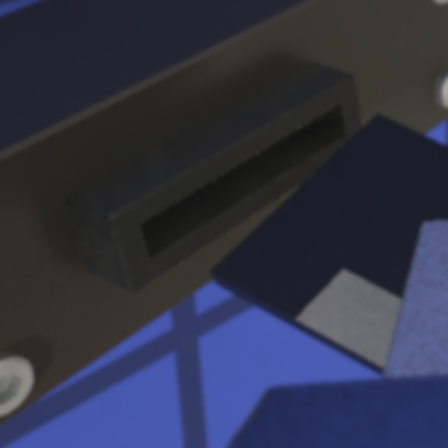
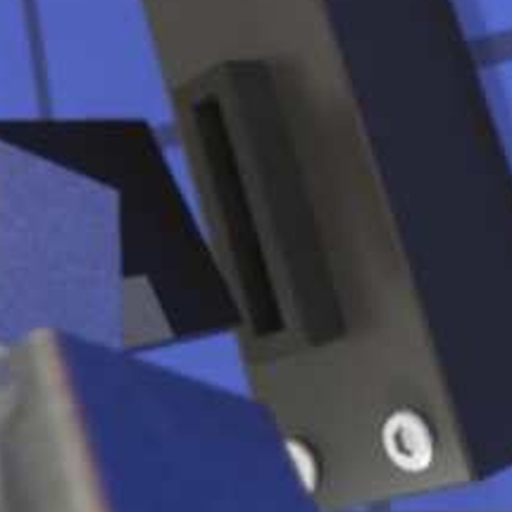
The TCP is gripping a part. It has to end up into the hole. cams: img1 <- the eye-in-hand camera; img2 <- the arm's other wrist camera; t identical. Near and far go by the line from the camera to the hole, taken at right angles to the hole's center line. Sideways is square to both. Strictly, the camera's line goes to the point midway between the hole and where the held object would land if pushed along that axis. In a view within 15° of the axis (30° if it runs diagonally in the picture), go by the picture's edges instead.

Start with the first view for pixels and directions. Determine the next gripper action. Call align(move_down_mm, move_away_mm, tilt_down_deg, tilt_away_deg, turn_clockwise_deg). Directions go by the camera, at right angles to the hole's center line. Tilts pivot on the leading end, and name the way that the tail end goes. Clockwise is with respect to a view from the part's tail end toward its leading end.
align(0.1, 0.3, -4, -6, 14)
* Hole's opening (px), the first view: (254,175)
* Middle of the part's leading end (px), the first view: (300,192)
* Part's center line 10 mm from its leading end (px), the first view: (375,231)
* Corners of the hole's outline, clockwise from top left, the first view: (141,225), (342,103), (347,134), (151,259)
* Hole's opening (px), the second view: (235,212)
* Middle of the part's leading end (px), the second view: (188,221)
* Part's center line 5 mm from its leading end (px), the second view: (156,225)
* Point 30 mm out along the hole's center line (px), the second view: (5,252)
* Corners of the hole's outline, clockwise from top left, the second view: (189,104), (214,91), (283,328), (256,337)
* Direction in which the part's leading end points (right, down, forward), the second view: [0.58, 0.08, 0.81]
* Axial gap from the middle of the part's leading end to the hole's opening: 6.8 mm
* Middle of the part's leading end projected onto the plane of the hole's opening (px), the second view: (233,213)
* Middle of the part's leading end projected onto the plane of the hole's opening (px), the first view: (253,174)
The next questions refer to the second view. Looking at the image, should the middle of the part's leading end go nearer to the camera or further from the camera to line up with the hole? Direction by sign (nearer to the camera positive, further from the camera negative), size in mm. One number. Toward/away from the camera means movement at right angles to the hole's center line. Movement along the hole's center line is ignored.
0.3
